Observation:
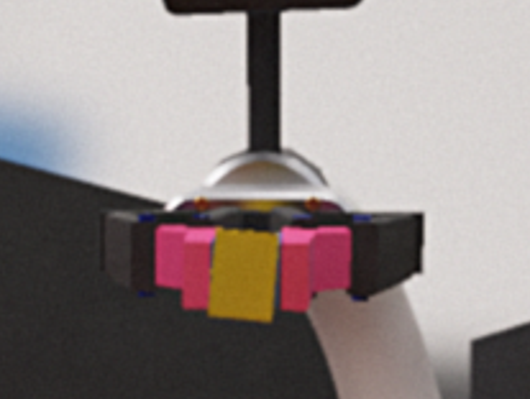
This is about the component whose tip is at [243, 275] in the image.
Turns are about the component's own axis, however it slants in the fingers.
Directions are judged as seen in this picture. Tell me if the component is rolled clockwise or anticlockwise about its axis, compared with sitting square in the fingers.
clockwise
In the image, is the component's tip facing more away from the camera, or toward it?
toward
